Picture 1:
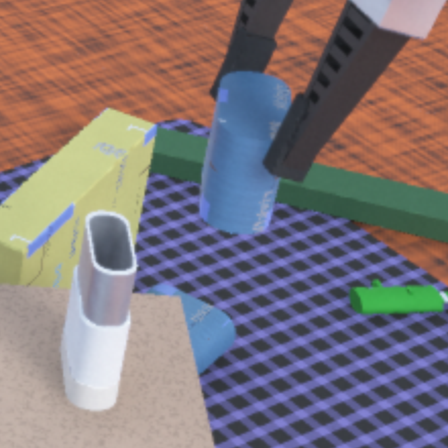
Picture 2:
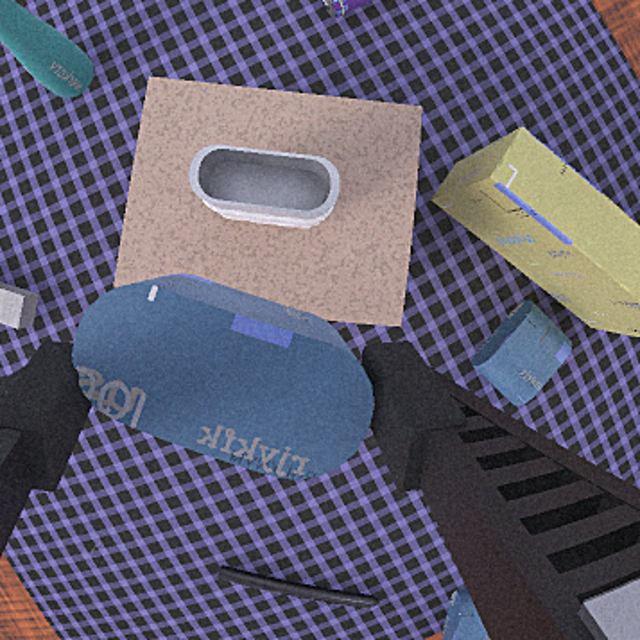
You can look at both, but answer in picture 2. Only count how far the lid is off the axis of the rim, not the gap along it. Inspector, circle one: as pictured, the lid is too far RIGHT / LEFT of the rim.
Left
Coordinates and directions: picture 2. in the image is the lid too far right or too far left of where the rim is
too far left
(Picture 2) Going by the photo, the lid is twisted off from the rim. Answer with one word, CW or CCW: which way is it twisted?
CW
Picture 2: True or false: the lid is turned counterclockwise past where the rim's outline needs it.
False
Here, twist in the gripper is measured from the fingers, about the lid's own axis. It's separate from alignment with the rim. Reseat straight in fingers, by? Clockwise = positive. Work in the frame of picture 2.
-19°
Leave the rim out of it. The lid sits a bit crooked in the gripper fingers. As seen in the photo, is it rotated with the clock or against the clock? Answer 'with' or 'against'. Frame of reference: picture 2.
with
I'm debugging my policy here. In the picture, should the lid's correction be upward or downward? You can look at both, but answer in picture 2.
Upward
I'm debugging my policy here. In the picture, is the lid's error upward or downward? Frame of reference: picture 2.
Downward
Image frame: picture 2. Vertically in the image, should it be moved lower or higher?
Higher
